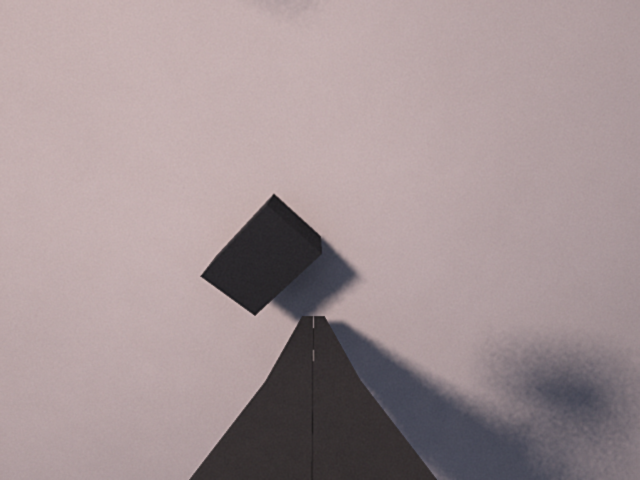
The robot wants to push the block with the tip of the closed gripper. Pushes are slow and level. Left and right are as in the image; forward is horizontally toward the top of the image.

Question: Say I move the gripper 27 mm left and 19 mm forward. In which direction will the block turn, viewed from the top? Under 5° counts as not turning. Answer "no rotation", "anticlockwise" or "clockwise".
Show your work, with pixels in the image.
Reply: The push goes from [313, 324] to [252, 291].
In the image, it goes mostly left.
The center of mass is at [264, 255].
The push's line passes below the center of mass.
Pushing left, below the center of mass, turns it clockwise.
Answer: clockwise

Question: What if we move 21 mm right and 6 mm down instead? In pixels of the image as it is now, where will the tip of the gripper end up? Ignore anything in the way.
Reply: [356, 315]
